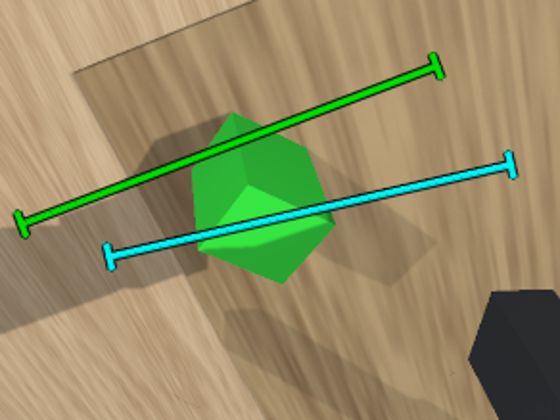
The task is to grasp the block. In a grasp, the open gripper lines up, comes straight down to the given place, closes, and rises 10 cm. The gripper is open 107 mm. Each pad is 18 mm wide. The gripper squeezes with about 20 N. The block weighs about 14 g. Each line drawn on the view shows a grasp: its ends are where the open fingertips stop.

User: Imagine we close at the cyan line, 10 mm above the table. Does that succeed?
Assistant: No
